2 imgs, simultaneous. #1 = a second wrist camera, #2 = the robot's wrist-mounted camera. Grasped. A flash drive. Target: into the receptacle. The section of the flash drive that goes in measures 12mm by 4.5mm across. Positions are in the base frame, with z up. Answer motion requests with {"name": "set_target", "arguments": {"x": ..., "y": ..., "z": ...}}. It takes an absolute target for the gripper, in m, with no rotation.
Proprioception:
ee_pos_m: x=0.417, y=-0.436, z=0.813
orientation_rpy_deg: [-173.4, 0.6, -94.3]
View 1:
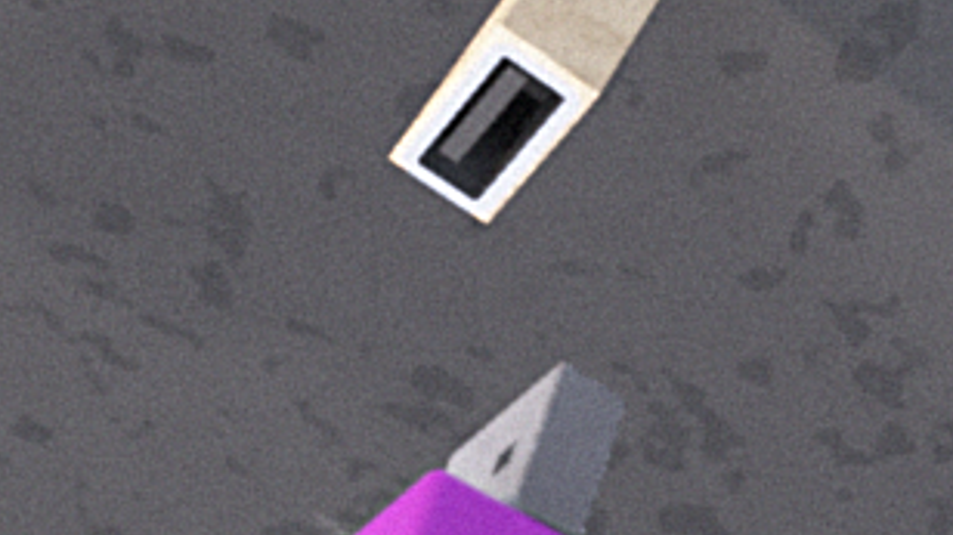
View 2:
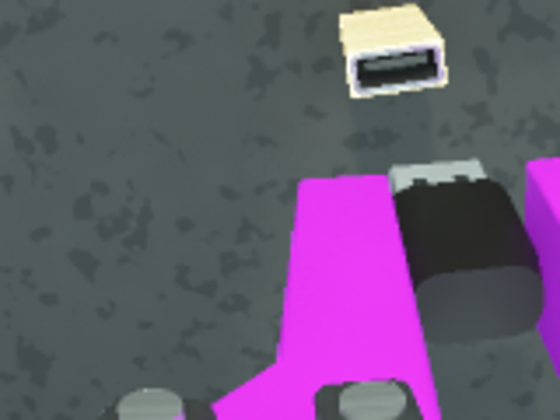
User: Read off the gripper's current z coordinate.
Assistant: 0.813 m
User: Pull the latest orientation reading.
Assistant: [-173.4, 0.6, -94.3]
